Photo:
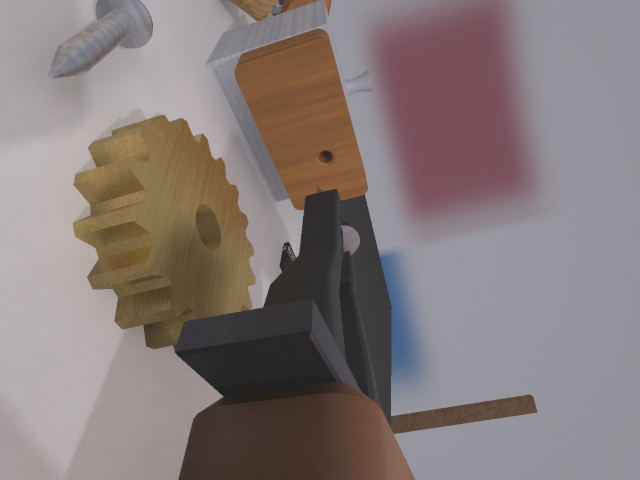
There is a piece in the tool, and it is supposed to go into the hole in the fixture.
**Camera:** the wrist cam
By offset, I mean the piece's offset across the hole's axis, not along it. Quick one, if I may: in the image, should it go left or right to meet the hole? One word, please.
right

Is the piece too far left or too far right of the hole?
left

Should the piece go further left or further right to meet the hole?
right

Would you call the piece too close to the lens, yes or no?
Yes

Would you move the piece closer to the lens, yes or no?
No

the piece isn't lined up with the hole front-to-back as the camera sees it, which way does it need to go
back, away from the camera
